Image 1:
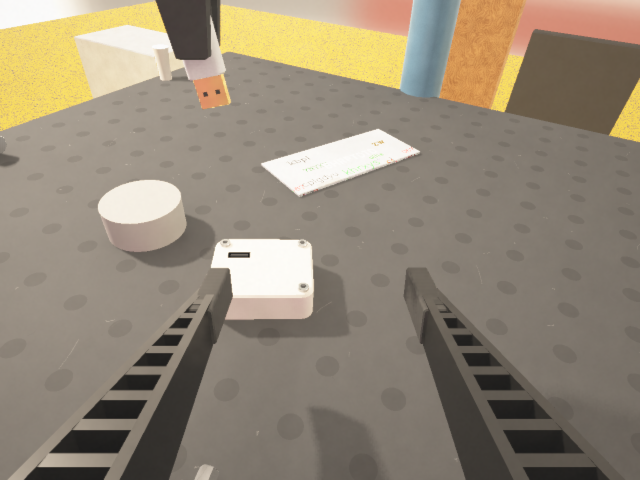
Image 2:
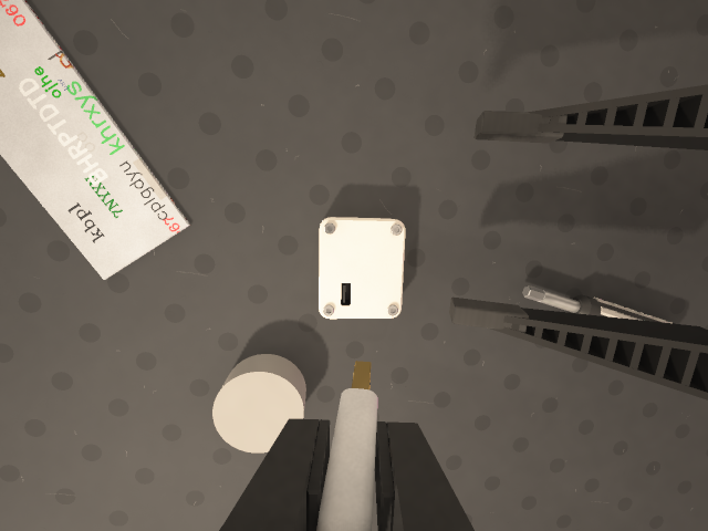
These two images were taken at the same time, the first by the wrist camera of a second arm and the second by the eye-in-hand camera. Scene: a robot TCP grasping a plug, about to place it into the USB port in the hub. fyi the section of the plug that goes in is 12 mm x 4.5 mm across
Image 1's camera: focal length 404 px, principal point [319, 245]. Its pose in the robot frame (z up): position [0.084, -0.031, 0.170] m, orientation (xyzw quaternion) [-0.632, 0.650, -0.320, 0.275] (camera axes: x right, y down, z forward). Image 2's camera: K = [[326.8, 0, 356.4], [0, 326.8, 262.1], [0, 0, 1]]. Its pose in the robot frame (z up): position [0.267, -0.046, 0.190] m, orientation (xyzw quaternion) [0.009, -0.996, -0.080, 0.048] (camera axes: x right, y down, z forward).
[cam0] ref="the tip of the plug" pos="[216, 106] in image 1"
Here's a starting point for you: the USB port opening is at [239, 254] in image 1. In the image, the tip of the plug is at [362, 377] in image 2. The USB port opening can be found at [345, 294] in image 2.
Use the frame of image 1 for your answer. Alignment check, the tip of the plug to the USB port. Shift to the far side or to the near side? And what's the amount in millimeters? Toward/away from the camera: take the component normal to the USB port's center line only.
near side, 0.6 mm

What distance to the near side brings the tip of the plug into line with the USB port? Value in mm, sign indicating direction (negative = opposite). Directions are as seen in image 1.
0.6

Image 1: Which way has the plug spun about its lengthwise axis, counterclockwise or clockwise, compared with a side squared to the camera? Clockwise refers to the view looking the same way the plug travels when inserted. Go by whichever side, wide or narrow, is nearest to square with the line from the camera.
clockwise

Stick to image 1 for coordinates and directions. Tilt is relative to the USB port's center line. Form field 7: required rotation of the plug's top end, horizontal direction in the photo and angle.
Right, 10°

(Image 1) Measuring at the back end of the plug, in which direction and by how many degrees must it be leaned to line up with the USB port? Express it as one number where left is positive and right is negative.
-10°

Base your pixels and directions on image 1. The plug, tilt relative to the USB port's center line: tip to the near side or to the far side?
near side

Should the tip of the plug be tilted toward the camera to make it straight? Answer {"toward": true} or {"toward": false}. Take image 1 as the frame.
{"toward": false}

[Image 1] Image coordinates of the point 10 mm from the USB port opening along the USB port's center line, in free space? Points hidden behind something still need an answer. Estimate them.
[237, 241]

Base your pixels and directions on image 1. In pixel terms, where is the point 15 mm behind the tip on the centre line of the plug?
[205, 68]

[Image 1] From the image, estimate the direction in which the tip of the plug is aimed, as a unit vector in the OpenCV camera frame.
[0.18, 0.85, 0.50]

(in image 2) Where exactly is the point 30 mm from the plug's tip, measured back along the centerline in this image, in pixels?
[351, 479]

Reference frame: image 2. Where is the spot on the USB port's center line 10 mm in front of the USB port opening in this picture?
[347, 299]

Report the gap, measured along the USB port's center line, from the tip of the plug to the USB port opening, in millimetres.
84.8 mm

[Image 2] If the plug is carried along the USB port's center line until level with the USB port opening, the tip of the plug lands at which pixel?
[345, 298]

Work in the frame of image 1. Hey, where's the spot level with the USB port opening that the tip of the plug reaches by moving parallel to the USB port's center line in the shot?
[234, 254]

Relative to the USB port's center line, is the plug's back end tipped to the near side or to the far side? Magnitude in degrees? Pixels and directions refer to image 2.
far side, 10°

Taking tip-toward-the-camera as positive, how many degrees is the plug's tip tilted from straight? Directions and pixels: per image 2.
10 degrees

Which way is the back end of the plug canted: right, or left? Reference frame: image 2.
It's canted left.

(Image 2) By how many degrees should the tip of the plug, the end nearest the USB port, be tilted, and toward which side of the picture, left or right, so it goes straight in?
13° to the left

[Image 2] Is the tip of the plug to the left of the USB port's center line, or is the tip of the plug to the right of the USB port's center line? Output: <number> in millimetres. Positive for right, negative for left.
-0.8
